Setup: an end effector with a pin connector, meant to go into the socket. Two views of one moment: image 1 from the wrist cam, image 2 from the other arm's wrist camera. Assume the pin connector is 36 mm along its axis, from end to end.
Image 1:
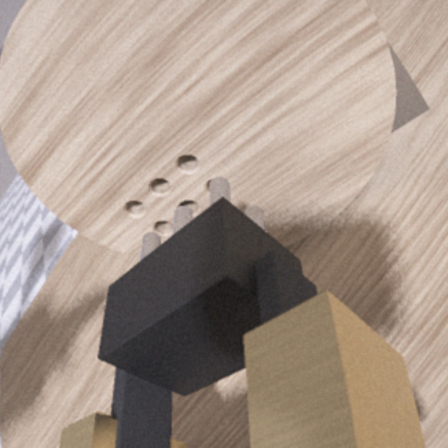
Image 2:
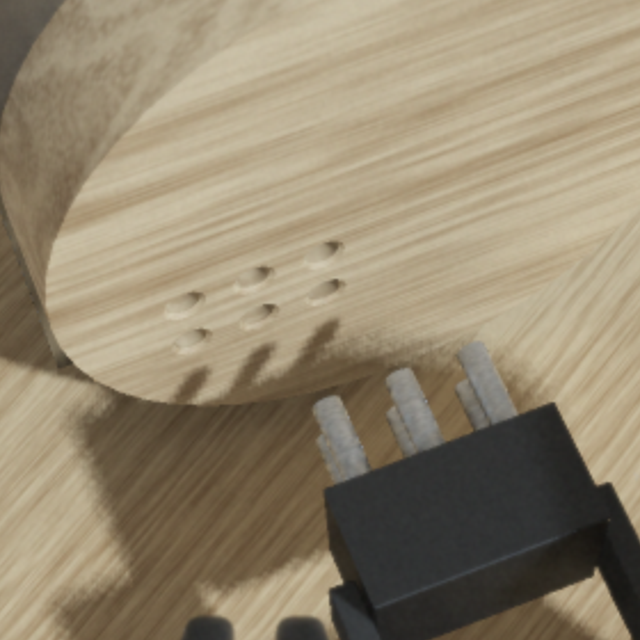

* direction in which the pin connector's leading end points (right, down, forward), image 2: [-0.35, -0.86, 0.36]
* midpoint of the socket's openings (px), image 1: (174, 198)
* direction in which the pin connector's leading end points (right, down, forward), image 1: [-0.01, -0.79, 0.61]
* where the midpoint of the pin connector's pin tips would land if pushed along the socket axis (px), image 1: (201, 166)

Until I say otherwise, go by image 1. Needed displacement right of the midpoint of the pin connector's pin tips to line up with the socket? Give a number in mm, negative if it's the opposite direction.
-7.6

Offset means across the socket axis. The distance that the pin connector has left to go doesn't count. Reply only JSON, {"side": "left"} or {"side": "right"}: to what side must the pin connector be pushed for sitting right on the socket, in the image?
{"side": "left"}
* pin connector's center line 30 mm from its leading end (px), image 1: (201, 324)
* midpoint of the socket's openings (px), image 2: (256, 299)
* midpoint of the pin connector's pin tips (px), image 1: (201, 225)
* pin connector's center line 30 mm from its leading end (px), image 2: (474, 558)
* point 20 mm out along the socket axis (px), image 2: (300, 400)

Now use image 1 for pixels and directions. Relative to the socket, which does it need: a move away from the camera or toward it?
away
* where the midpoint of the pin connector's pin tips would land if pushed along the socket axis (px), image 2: (337, 260)
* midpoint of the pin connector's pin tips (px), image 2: (398, 394)
